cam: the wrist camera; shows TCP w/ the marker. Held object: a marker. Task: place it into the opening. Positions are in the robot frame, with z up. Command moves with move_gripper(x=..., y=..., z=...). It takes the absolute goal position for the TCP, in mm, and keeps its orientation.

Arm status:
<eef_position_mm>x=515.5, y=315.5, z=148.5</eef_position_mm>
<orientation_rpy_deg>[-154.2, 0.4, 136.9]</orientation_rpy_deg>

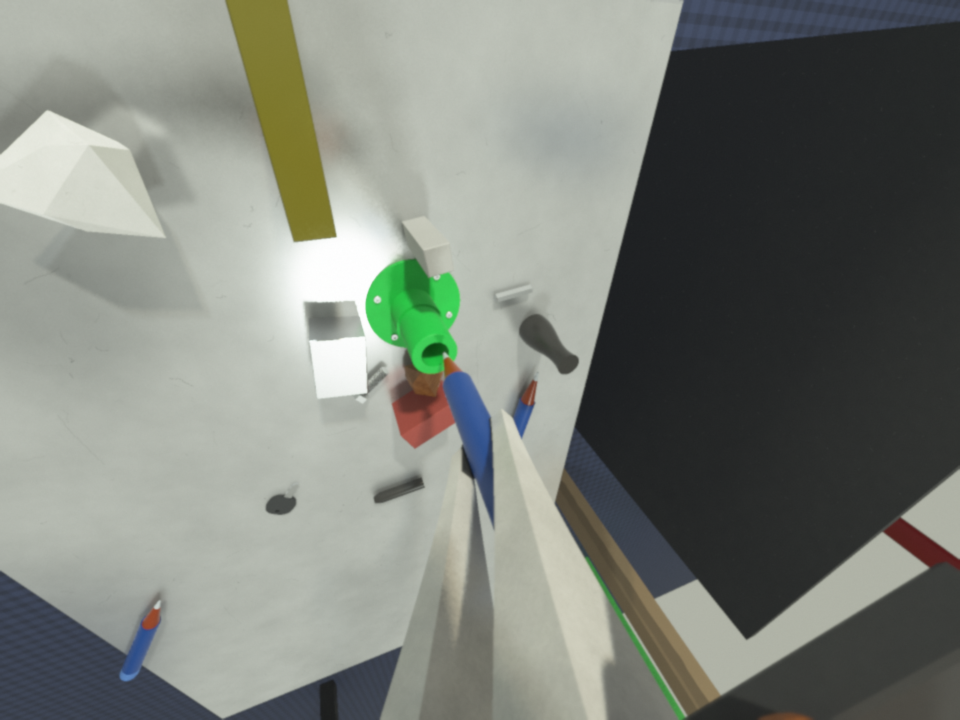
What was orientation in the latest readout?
[-154.2, 0.4, 136.9]
